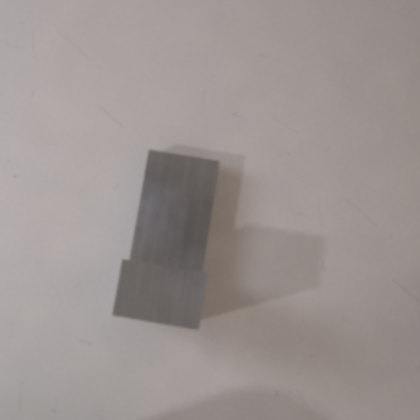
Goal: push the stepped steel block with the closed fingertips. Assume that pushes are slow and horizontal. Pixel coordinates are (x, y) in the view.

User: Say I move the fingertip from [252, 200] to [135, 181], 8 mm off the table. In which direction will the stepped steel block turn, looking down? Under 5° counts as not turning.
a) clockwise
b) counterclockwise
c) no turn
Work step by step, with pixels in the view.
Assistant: In the view, it goes mostly left.
The center of mass is at [166, 261].
The push's line passes above the center of mass.
Pushing left, above the center of mass, turns it counterclockwise.
Answer: b
